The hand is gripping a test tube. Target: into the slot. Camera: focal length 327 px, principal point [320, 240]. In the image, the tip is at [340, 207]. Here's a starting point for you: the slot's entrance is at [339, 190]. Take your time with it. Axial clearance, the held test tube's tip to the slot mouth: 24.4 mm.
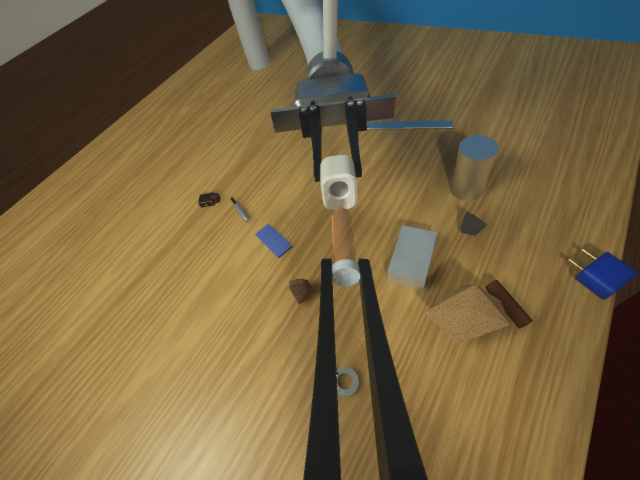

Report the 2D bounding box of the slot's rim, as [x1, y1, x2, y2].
[330, 182, 348, 198]
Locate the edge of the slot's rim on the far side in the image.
[340, 197]
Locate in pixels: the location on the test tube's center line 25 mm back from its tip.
[342, 236]
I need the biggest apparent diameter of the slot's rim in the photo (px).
18
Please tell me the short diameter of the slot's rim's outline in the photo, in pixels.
15
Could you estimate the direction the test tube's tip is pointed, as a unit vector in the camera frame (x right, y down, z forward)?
[0.00, -0.67, 0.74]
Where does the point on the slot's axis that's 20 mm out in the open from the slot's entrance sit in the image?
[341, 209]
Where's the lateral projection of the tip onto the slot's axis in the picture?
[341, 214]
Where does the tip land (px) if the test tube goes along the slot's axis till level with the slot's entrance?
[338, 183]
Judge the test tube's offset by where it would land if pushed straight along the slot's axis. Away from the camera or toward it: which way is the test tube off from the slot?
toward
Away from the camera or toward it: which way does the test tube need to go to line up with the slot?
away
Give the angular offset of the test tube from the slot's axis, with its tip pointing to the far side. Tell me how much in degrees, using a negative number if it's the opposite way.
0
